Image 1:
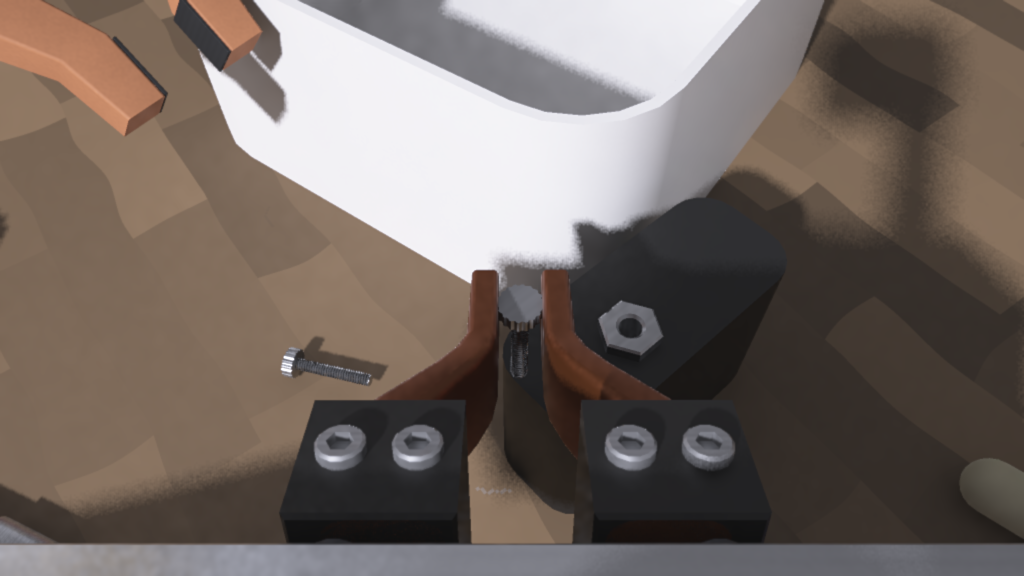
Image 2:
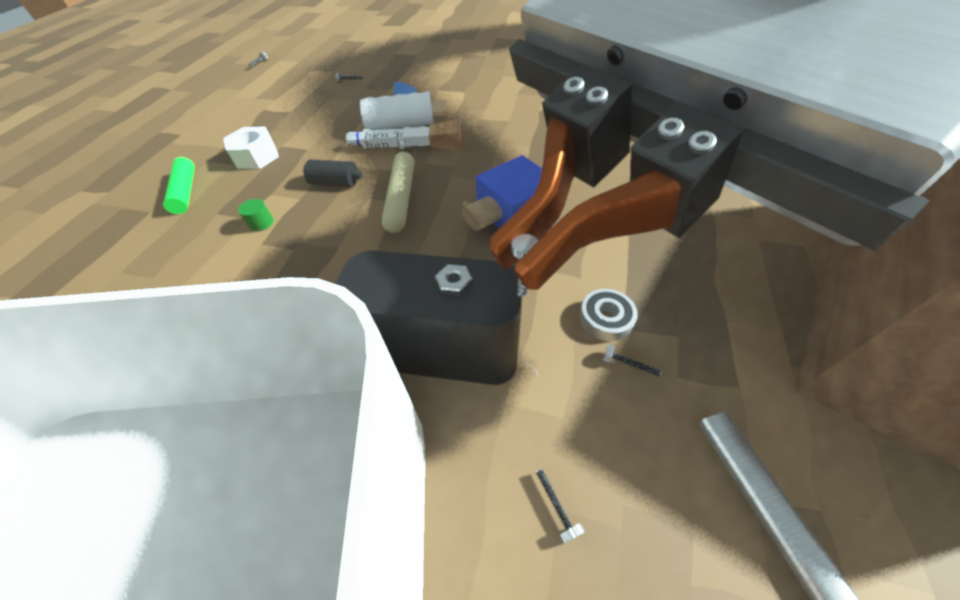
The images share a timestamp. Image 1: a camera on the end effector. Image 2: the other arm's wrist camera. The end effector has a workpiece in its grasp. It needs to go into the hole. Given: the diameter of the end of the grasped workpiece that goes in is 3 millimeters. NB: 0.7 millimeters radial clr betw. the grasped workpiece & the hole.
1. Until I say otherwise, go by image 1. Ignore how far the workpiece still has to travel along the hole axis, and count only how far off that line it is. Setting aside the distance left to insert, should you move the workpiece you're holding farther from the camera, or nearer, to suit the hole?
Farther
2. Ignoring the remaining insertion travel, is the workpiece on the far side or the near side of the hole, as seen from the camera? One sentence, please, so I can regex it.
It is on the near side.
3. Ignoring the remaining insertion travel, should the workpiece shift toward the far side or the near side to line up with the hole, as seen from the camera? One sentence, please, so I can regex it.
It should shift toward the far side.
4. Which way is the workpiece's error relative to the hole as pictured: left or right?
Left
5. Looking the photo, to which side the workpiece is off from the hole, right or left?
Left
